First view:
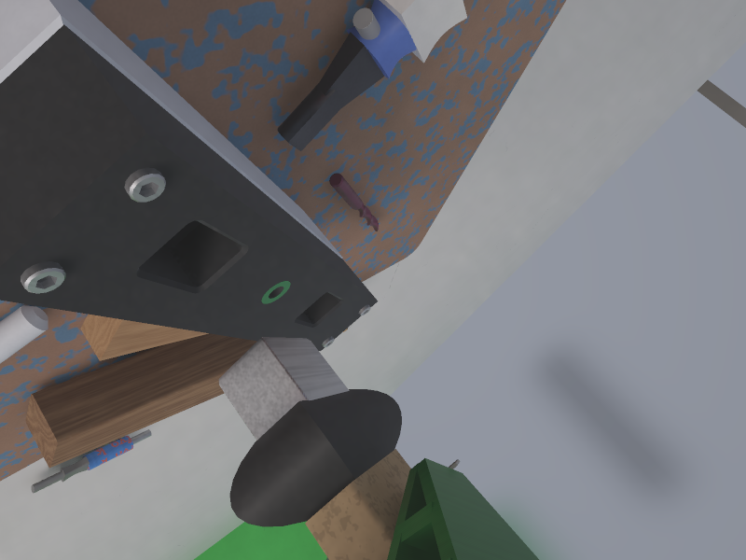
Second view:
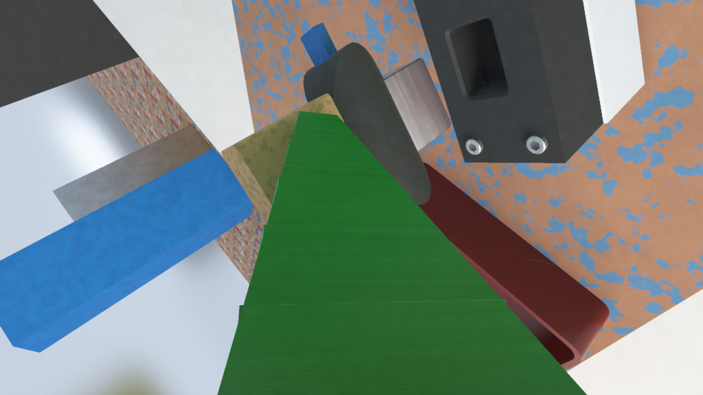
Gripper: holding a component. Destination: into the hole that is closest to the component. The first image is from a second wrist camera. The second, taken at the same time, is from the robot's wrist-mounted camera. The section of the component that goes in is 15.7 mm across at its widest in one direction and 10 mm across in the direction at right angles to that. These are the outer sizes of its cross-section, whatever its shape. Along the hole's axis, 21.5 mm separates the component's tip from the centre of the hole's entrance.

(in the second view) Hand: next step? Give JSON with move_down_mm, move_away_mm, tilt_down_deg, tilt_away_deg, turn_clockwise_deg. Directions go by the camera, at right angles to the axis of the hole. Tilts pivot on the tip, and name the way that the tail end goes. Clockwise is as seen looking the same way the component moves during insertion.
{"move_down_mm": -0.2, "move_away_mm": 0.2, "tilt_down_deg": -1, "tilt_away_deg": -1, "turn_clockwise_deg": 7}
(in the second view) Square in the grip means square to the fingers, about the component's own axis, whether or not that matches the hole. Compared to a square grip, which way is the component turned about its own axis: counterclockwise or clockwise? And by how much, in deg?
Clockwise, 27°
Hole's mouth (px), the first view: (197, 260)
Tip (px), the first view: (265, 357)
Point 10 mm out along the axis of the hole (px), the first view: (228, 303)
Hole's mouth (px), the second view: (476, 61)
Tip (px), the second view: (421, 97)
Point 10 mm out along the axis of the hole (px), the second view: (452, 77)
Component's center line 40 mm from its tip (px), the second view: (275, 194)
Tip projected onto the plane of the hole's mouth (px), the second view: (477, 61)
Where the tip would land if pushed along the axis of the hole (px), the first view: (196, 261)
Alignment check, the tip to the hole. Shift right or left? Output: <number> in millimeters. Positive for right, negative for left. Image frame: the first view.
0.3
